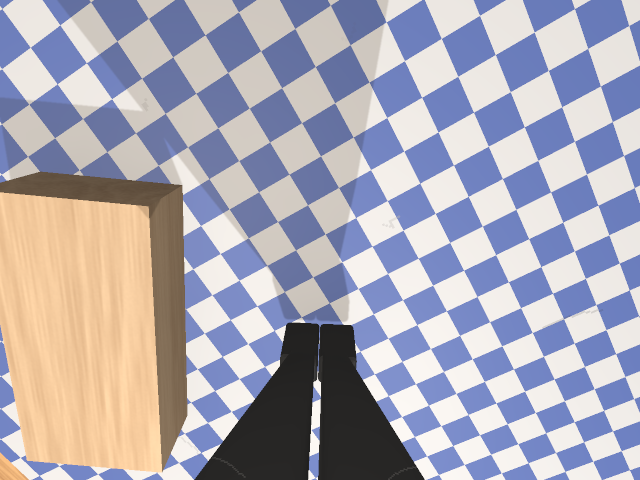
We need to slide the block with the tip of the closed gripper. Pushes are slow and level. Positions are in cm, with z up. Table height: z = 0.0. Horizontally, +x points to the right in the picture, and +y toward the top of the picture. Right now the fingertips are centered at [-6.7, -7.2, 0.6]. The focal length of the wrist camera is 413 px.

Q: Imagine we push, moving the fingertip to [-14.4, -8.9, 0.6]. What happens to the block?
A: It slides, and turns clockwise by about 50° (seen from above).

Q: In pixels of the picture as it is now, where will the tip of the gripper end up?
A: [65, 378]

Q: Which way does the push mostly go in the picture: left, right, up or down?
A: left

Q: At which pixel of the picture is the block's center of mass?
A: [102, 326]
